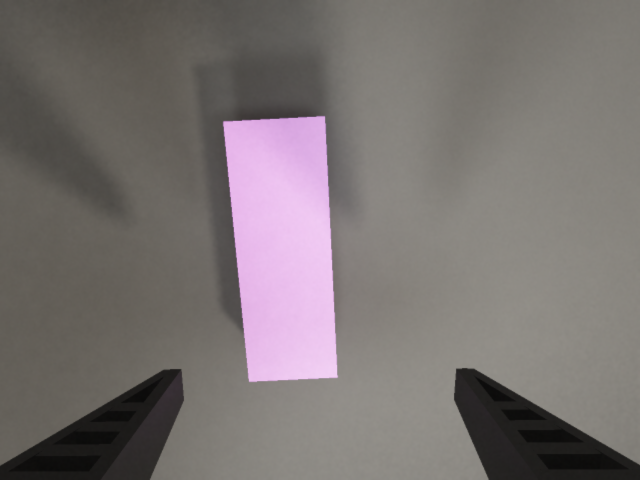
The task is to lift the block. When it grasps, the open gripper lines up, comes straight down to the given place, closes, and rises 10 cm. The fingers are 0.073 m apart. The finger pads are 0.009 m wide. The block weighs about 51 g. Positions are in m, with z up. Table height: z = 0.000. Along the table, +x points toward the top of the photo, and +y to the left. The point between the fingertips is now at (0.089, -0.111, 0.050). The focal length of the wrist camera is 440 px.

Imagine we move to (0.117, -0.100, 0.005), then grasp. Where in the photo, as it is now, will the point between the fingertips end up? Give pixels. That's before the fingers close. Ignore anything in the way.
(289, 244)

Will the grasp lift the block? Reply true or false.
true

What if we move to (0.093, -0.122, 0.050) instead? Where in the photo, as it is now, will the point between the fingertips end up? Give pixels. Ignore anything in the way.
(361, 369)
